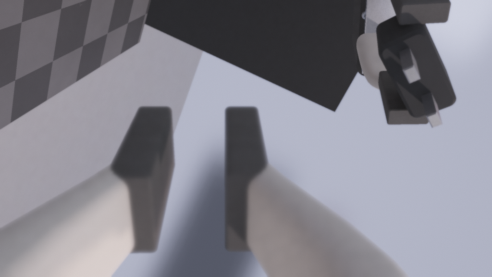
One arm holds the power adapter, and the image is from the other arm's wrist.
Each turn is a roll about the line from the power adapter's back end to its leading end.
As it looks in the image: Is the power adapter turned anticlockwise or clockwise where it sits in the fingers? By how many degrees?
28 degrees anticlockwise
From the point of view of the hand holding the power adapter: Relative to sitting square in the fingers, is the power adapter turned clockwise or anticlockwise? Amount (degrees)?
28 degrees clockwise
